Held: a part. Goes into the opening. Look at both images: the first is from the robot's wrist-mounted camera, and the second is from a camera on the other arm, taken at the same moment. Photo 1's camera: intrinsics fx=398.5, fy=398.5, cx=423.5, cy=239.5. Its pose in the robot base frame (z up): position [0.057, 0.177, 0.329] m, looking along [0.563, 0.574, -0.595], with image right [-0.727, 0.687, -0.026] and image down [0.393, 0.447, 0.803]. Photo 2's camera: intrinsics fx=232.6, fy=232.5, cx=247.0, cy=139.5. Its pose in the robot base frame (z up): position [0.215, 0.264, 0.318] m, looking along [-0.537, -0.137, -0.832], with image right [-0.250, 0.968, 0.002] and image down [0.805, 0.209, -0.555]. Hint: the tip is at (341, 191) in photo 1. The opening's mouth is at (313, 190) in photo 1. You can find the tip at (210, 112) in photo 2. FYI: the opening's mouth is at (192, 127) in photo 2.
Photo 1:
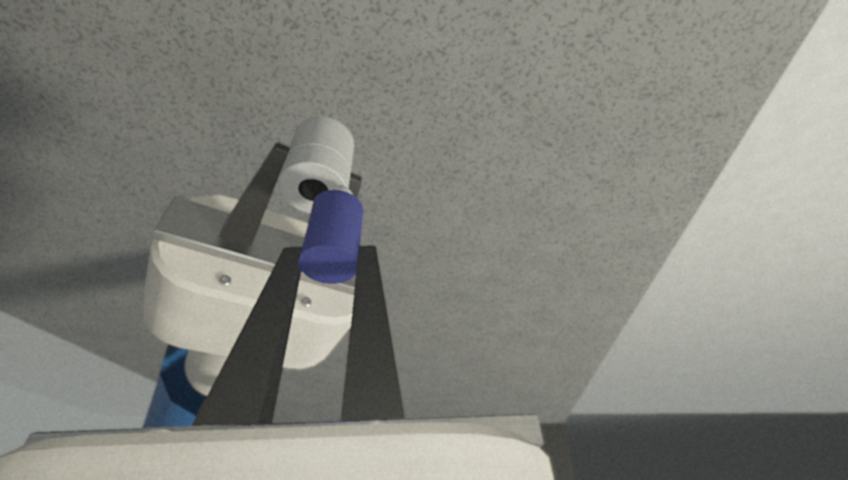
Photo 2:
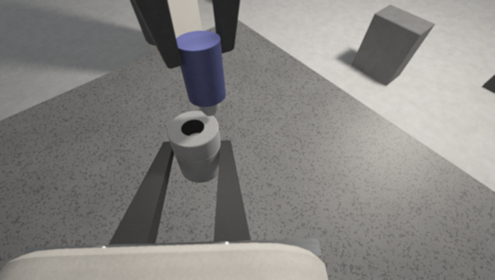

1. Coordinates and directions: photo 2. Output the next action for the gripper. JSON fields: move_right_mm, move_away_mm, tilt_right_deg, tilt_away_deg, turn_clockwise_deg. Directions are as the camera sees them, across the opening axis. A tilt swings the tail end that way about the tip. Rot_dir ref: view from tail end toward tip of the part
{"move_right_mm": -9.4, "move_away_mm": -4.8, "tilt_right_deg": 1, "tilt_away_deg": -2, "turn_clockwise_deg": 0}
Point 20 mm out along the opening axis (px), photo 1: (304, 230)
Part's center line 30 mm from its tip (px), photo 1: (330, 254)
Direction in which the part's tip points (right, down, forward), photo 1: [-0.04, -0.71, 0.71]
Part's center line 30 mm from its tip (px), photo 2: (199, 51)
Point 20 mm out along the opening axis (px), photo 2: (183, 92)
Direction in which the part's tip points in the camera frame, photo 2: [0.02, 0.68, 0.73]
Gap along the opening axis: 3.0 mm
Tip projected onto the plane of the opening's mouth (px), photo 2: (211, 116)
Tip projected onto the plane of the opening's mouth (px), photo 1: (342, 185)
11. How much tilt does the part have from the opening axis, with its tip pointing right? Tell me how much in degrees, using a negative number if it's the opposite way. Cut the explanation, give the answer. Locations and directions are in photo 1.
+1
